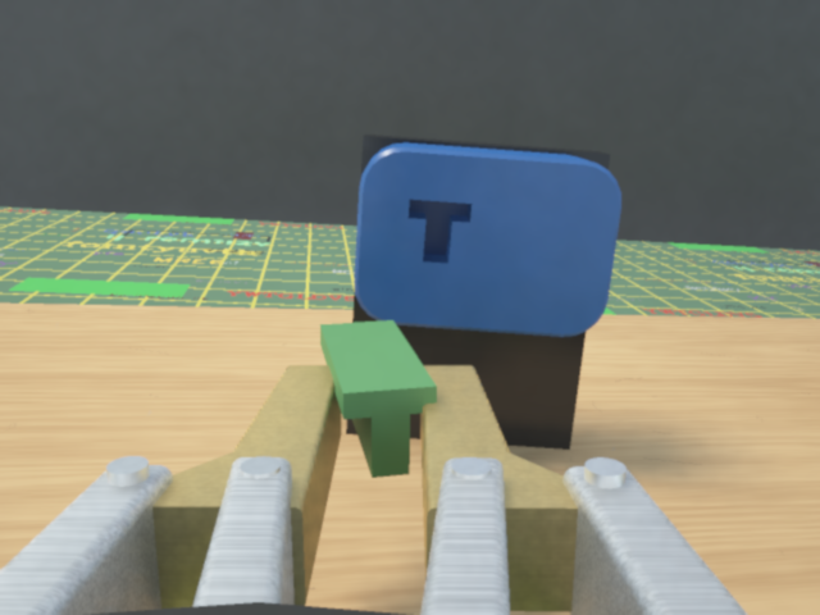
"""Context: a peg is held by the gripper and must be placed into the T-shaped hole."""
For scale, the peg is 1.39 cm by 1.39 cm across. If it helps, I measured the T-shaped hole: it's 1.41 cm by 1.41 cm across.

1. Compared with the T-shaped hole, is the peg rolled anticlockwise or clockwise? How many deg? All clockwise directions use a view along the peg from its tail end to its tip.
anticlockwise, 4°

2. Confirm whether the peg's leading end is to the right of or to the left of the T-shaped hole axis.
left

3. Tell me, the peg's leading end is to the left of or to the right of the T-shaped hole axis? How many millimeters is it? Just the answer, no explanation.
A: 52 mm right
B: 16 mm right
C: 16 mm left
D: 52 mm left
C

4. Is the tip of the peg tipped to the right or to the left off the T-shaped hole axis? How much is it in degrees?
left, 12°

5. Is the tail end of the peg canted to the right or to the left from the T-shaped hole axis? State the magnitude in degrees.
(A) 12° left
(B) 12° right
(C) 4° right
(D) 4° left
B

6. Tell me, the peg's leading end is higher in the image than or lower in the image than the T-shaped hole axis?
lower

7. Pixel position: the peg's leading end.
(357, 357)

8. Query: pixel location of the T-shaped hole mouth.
(438, 232)

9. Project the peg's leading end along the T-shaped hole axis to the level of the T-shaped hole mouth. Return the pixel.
(367, 309)
